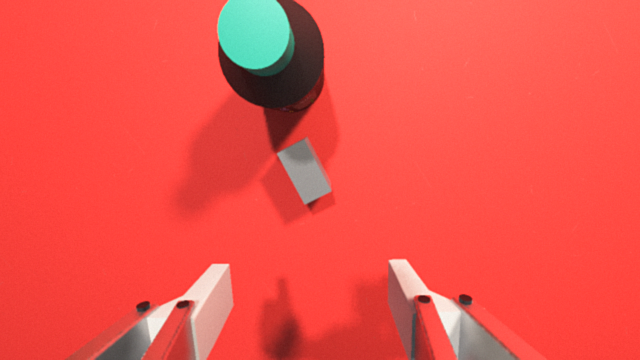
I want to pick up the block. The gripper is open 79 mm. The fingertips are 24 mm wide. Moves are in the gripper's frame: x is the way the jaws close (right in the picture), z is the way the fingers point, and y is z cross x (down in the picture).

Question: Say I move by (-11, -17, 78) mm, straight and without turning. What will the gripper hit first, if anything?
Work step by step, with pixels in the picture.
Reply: Path of the gripper's tip: (309, 283) to (299, 207)
Height above the table: 118 mm to 40 mm
Nothing is in the way.
Answer: Nothing

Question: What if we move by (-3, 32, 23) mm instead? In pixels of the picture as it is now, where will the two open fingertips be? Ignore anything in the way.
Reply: (244, 311) and (374, 308)

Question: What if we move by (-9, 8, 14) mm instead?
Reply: (224, 284) and (366, 281)
